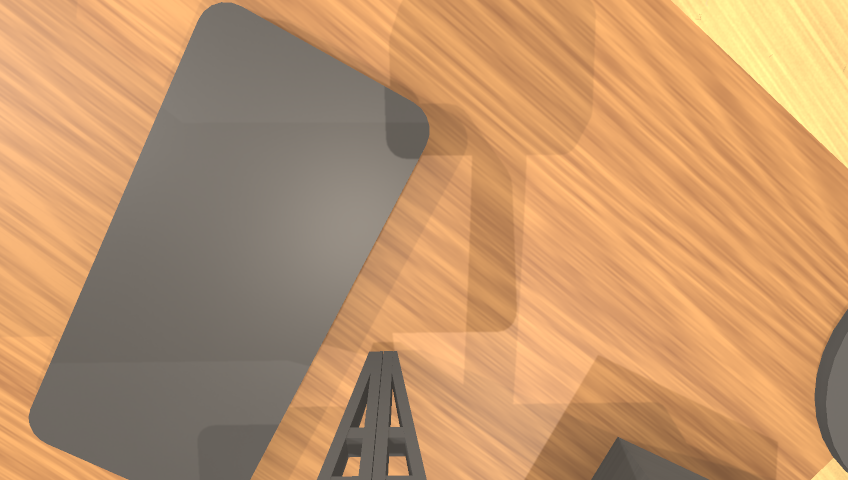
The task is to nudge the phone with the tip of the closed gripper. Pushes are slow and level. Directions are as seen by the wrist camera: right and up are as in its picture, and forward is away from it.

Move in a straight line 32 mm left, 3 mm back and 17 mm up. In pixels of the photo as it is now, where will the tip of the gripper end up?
(272, 303)

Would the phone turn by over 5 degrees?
No
